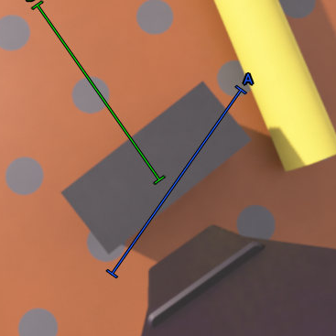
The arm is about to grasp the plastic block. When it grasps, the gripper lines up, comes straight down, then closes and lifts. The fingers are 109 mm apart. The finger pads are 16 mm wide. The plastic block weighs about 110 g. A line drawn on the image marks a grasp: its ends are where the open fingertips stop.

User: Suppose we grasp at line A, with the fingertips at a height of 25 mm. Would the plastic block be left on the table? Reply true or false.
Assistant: false
